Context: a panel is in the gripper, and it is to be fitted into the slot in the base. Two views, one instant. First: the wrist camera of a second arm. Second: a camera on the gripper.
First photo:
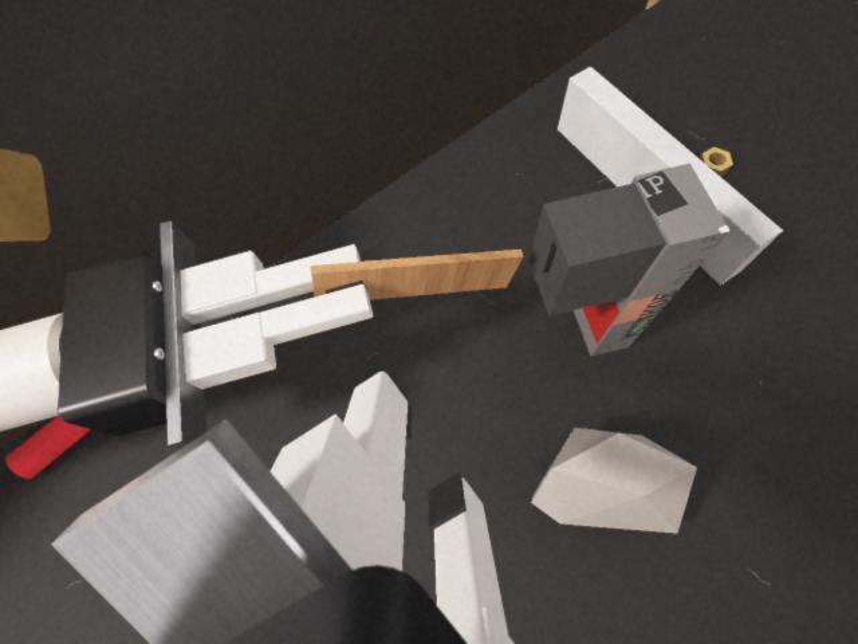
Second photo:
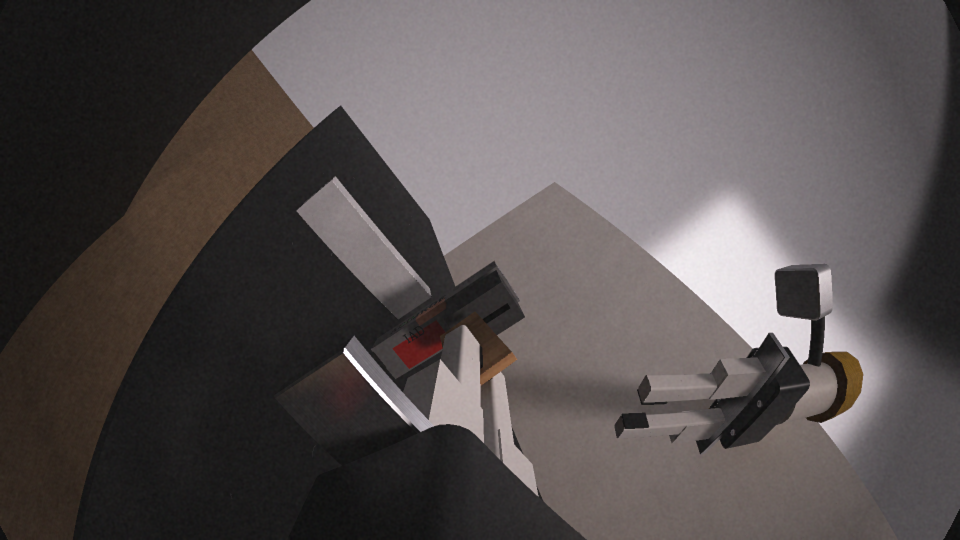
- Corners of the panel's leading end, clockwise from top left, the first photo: (521, 249), (523, 256), (506, 287), (504, 280)
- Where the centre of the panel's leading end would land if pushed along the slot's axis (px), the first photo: (535, 264)
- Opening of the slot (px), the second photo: (491, 316)

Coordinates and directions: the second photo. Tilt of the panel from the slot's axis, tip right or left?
Left
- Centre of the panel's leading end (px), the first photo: (513, 269)
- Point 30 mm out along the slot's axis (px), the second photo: (495, 333)
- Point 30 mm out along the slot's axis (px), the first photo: (485, 277)
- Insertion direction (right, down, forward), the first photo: [0.97, -0.23, 0.03]
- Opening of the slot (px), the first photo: (549, 261)
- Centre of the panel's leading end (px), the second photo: (459, 326)

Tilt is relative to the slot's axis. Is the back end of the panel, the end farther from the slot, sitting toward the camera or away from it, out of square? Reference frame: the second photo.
Toward the camera

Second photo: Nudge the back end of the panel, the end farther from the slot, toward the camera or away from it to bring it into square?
Away from it
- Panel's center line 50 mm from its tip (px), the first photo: (415, 277)
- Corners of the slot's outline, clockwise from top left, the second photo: (472, 325), (507, 303), (510, 308), (475, 330)
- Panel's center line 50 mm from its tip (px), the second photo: (469, 345)
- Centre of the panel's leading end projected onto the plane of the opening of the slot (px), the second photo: (459, 320)

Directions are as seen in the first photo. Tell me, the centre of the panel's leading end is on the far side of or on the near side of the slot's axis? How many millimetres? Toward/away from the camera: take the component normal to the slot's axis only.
Far side, 23.1 mm
